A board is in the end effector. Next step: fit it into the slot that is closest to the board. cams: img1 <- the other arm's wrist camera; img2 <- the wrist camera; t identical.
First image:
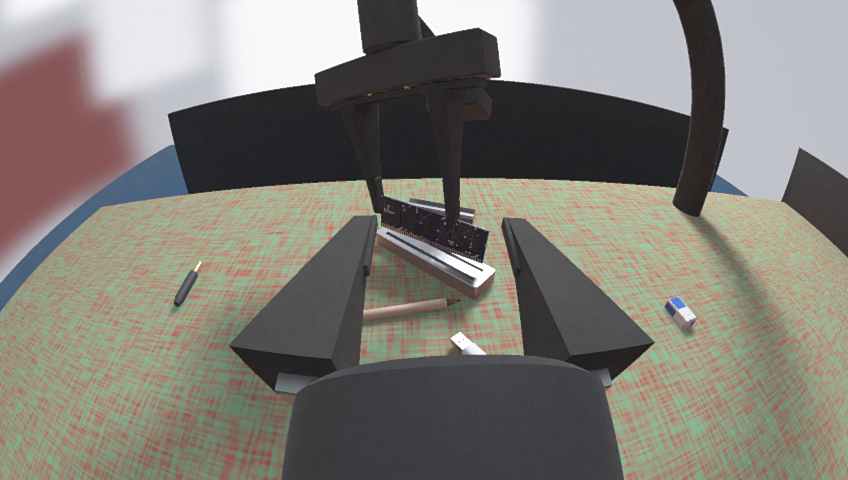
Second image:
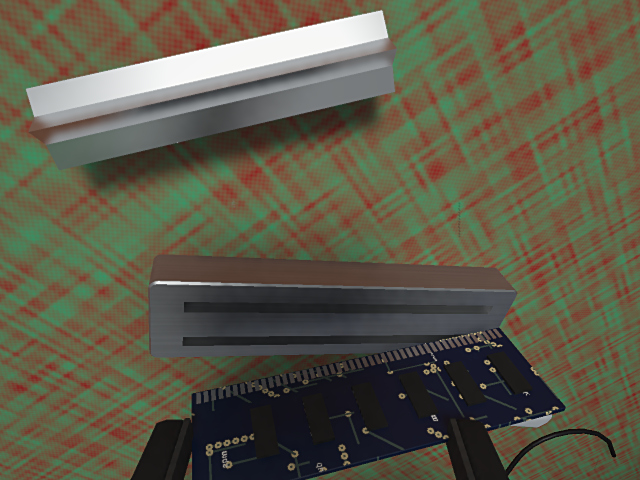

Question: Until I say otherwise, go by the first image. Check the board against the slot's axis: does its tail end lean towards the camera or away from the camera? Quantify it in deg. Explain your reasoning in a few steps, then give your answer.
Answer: If it were straight, the board would be seen about 55° from end-on
It's seen about 55° from end-on
Its tail end leans 55 - 55 = 0°
So: 0°

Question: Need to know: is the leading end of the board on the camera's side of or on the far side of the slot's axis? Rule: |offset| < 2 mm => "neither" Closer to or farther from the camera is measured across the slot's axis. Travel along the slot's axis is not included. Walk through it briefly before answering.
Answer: The first image: leading end at (428, 243), slot at (425, 253)
The second image: leading end at (356, 359), slot at (343, 339)
Let g be the gap along the axis, d the offset away from the first image's camera, and s the offset to the right in the first image
s ≈ 2.1 mm
In the first image it looks 8.3 mm out along the axis: 0.8 g + 0.59 d = 8.3
In the second image it looks 6.6 mm out along the axis: 0.76 g - 0.63 d - 0.18 s = 6.6
Solving: g = 9.8 mm, d = 0.8 mm
So: neither

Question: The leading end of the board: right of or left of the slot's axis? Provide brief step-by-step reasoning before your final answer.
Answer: Leading end at (428, 243), slot at (425, 253)
Gap along the axis ≈ 9.8 mm
Pushed straight in, it lands at (428, 253)
Its miss has a component of 2.5 px right
Scale that way ≈ 1.19 px/mm
Offset = 2.5 / 1.19 = 2.1 mm
So: Right

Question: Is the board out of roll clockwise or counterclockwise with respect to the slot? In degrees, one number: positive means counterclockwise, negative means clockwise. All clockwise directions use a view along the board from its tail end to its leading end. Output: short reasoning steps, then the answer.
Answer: Across its leading end, its midline runs from (383, 226) to (479, 262)
Matched to the slot, that would run from (391, 222) to (473, 268)
So it's rolled about 12° counterclockwise
So: +12

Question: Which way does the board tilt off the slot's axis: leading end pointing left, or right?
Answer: Left
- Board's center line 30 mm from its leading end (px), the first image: (431, 211)
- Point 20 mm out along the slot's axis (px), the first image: (426, 233)
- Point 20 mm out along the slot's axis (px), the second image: (360, 392)
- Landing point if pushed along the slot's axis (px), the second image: (348, 335)

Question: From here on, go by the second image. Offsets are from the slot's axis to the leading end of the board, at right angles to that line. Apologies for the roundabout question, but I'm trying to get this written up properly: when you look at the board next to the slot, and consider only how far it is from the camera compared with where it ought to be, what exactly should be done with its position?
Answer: Move it farther from the camera

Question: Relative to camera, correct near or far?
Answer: Far

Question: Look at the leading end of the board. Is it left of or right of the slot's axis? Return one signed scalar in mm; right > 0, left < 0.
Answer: +1.9

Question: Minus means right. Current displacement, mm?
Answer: -1.9 mm
